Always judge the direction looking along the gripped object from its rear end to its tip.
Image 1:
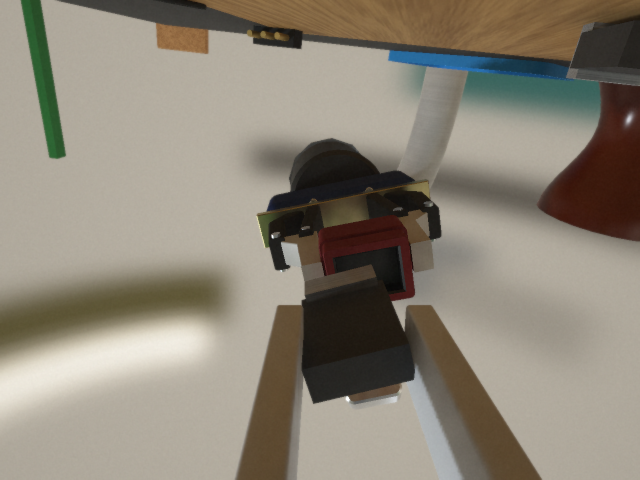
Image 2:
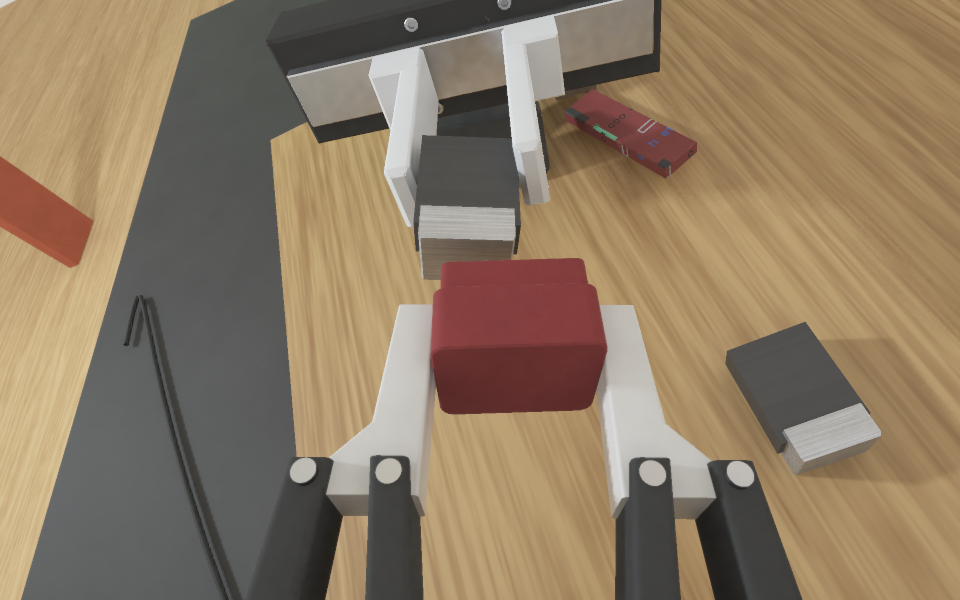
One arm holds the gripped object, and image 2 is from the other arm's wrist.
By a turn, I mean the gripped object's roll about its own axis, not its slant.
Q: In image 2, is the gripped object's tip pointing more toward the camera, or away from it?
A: Toward

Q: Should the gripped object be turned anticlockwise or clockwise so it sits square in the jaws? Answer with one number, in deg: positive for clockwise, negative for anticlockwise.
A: 14.8
